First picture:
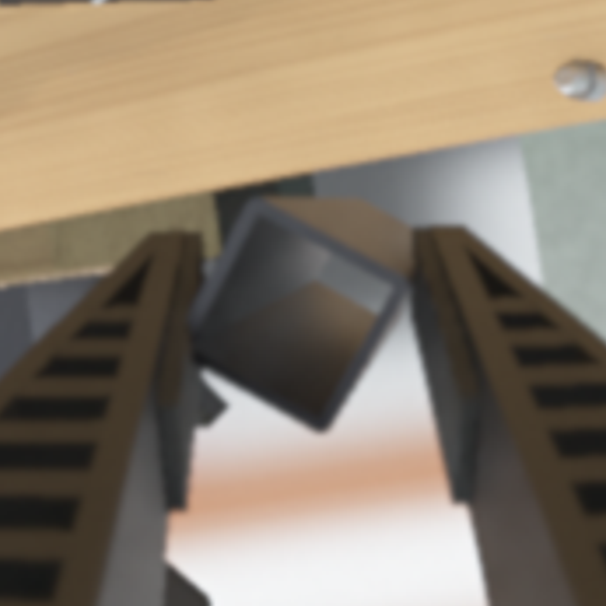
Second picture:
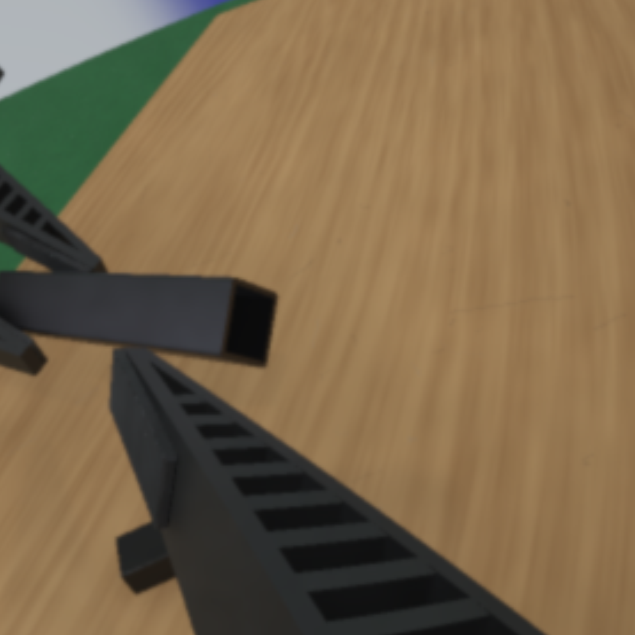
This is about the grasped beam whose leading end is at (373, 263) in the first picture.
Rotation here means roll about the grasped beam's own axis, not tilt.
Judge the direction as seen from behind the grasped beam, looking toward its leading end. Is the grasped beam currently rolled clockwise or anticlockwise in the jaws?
clockwise
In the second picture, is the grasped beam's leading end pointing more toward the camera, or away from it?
toward
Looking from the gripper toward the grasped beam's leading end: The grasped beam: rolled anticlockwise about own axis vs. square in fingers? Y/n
no
